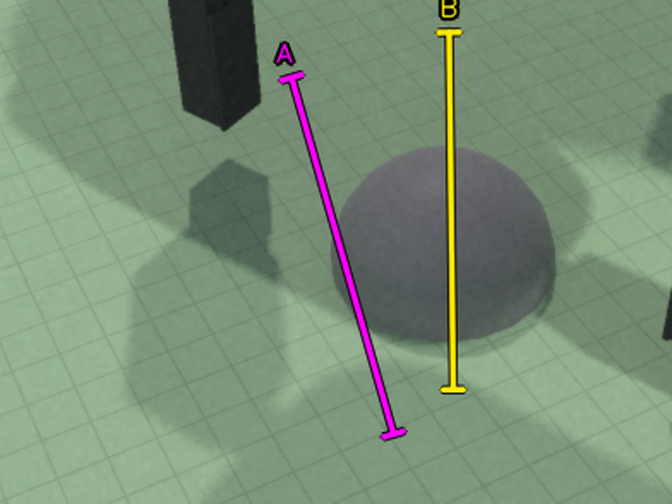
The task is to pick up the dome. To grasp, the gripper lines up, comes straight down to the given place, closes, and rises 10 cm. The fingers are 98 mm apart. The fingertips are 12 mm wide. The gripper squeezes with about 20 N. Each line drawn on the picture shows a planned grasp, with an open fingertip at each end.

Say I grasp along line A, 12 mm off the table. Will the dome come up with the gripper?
No.
